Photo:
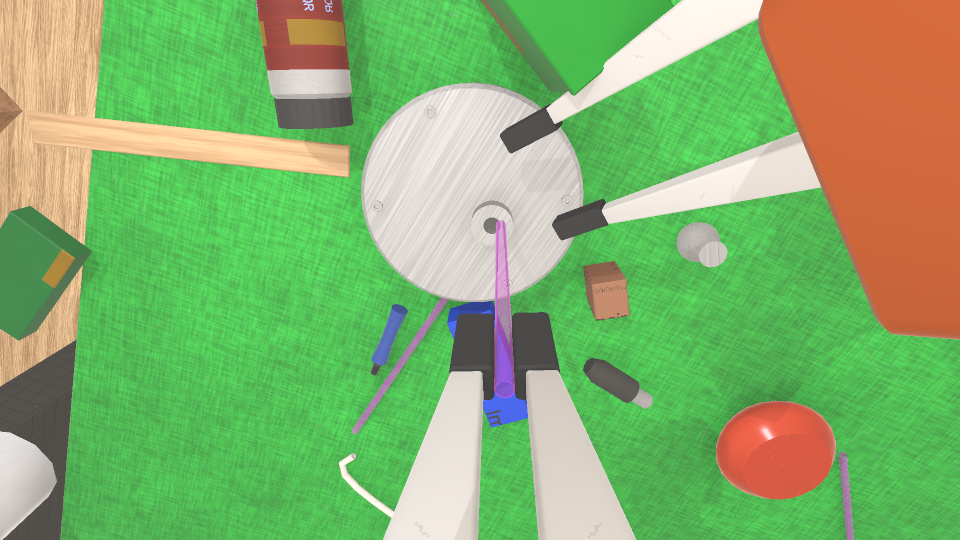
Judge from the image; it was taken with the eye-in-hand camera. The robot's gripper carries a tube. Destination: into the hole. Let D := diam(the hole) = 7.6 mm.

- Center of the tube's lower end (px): (500,224)
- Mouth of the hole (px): (492,225)
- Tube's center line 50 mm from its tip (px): (501,268)
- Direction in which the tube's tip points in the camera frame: [0.03, -0.37, 0.93]
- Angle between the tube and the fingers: 2 degrees
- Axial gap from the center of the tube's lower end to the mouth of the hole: 1.1 cm
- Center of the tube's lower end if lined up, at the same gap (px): (491,232)
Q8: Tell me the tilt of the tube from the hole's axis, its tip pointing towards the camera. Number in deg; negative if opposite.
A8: 0
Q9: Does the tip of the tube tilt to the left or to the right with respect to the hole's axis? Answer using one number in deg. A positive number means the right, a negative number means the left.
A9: 0
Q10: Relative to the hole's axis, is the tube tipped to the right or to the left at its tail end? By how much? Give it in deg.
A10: 0 degrees
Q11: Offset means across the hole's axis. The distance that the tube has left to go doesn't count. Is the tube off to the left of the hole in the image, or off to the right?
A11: It's off to the right.
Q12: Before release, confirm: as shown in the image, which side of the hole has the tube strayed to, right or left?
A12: Right
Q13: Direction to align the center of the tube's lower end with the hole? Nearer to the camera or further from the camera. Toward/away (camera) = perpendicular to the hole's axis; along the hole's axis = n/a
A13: Further
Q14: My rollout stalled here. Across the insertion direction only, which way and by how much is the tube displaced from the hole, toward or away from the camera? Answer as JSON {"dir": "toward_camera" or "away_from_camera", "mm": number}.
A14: {"dir": "toward_camera", "mm": 4}
